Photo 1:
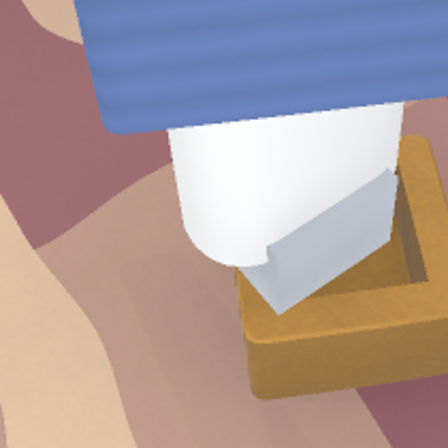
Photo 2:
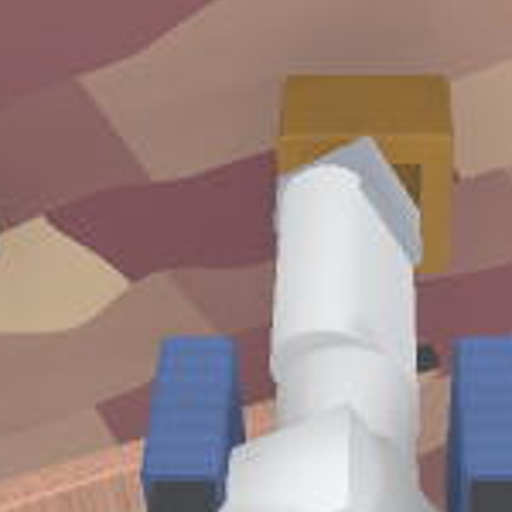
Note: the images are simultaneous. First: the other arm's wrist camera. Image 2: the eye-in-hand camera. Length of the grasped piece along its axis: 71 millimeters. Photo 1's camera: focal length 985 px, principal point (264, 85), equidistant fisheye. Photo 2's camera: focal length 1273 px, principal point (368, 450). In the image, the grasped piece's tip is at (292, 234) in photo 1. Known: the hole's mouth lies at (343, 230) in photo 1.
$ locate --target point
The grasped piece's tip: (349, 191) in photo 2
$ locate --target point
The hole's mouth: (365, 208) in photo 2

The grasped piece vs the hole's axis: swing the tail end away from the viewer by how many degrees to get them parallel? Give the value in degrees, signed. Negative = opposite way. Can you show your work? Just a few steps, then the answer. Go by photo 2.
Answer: If it were straight, the grasped piece would be seen about 37° from end-on
It's seen about 37° from end-on
Its tail end leans 37 - 37 = 0°
Answer: 0
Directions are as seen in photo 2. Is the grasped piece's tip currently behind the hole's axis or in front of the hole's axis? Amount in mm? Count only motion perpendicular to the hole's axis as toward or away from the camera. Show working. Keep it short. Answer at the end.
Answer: Photo 2: tip at (349, 191), hole at (365, 208)
Photo 1: tip at (292, 234), hole at (343, 230)
Let g be the gap along the axis, d the offset away from photo 2's camera, and s the offset to the right in photo 2
s ≈ -2.5 mm
In photo 2 it looks -2.4 mm out along the axis: 0.61 g + 0.79 d + 0.01 s = -2.4
In photo 1 it looks -5.7 mm across the axis (right is positive): 0.98 d - 0.21 s = -5.7
Solving: g = 4.3 mm, d = -6.4 mm
Answer: In front, 6.4 mm
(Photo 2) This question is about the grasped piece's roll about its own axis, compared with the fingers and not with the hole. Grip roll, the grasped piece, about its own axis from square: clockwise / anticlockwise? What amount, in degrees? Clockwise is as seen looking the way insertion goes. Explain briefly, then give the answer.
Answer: Across its tip, its midline runs from (307, 211) to (392, 172)
Square in the fingers, that would run from (300, 191) to (398, 191)
So it's rolled about 29° anticlockwise
Answer: Anticlockwise, 29°
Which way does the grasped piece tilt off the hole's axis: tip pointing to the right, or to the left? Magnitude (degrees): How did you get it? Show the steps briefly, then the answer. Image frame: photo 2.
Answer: Tip at (349, 191)
50 mm back along its center line: (345, 440)
If it were straight, that would be at (345, 440)
The difference has a component of 0.0 px to the left
At about 8.15 px/mm, that's 0.0 / 8.15 = 0.0 mm
Its tail end leans asin(0.0 / 50) = 0° that way
Answer: 0°
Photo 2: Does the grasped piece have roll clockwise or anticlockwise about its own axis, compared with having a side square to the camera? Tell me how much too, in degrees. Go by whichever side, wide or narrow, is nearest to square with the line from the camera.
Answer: Anticlockwise, 31°
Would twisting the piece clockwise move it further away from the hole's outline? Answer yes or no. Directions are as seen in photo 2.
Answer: No
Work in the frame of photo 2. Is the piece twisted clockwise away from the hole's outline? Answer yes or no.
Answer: No
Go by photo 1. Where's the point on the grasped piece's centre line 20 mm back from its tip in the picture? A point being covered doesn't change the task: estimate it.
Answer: (291, 121)
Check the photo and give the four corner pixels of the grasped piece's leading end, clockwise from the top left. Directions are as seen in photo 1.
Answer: (202, 223), (304, 161), (384, 243), (279, 314)
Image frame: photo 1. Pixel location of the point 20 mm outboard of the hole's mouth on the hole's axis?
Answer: (350, 123)
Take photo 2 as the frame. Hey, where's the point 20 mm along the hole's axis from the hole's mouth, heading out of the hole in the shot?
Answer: (365, 294)
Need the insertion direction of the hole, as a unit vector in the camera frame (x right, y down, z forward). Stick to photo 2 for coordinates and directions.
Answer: [0.00, -0.75, 0.67]
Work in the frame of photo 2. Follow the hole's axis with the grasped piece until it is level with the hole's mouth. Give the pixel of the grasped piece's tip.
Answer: (350, 174)
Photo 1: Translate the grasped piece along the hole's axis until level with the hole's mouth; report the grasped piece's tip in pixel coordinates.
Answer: (293, 254)
